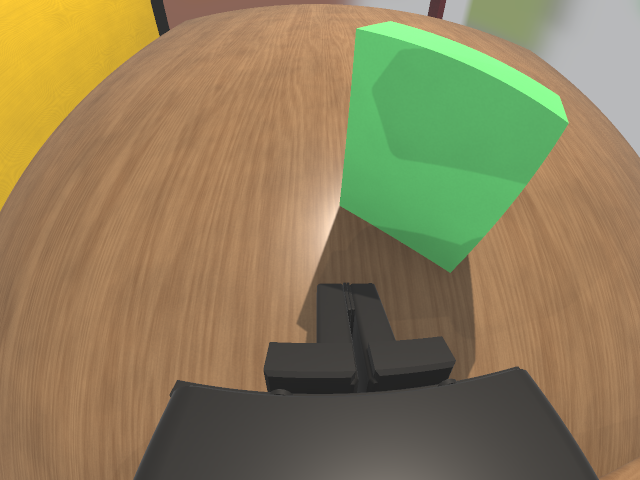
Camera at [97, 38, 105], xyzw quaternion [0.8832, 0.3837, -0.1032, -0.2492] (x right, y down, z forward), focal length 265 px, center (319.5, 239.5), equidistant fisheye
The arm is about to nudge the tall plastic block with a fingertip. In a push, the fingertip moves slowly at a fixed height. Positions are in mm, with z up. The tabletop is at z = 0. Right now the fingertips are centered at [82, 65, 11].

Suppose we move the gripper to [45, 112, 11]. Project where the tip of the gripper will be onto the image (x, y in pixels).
[356, 184]

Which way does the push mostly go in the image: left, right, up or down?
up

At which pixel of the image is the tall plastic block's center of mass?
[432, 157]

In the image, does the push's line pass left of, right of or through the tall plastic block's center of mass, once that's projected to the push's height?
Left of it

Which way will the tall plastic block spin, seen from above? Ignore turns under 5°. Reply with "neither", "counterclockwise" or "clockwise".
clockwise

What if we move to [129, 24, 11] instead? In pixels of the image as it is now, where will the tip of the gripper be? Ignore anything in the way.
[353, 473]
